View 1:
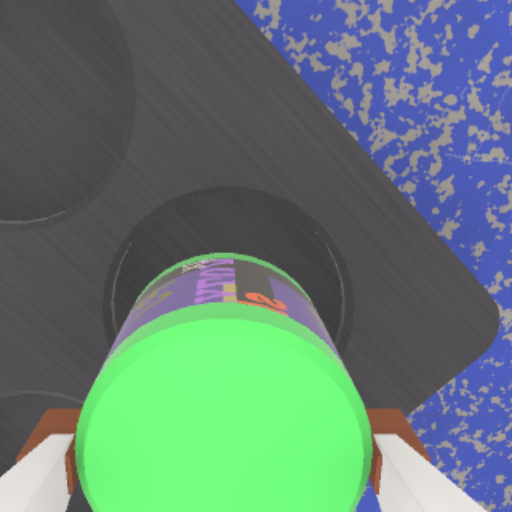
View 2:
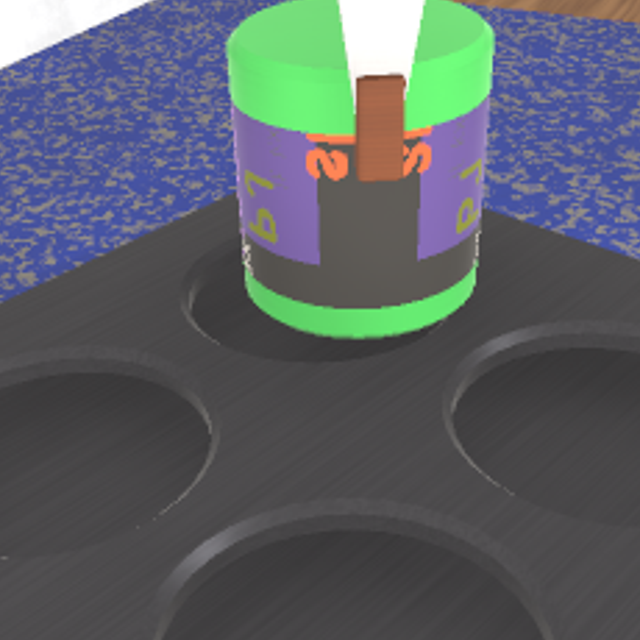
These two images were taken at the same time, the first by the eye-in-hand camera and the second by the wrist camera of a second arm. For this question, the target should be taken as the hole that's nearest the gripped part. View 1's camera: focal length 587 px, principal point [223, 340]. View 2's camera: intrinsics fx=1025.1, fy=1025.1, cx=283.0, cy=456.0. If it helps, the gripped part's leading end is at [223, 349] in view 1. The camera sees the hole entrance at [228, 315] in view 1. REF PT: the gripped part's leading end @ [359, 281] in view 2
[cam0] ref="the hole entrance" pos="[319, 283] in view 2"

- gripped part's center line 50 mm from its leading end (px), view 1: [223, 444]
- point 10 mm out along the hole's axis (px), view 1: [228, 327]
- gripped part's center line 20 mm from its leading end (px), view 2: [359, 202]
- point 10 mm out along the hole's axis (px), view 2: [318, 245]
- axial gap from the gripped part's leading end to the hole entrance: 1 mm
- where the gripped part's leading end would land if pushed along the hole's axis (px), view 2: [359, 284]
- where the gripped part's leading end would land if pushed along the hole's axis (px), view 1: [223, 348]
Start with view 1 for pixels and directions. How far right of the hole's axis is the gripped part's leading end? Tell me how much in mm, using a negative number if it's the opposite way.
-1
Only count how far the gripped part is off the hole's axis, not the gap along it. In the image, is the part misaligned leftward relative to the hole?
Yes
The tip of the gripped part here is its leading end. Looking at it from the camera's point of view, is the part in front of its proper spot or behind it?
behind
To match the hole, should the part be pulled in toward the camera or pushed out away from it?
Pulled in
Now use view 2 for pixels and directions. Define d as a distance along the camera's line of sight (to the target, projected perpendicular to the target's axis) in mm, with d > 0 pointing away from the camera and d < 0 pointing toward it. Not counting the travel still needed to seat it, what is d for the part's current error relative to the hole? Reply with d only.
-1
